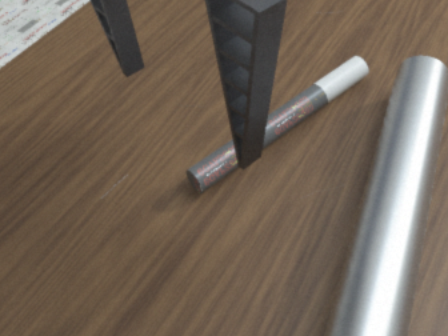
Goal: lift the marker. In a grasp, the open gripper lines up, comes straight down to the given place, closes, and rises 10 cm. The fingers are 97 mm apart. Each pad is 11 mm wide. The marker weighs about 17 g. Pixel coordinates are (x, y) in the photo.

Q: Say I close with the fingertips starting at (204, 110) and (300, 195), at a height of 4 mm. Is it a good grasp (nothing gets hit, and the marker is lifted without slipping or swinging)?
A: Yes.
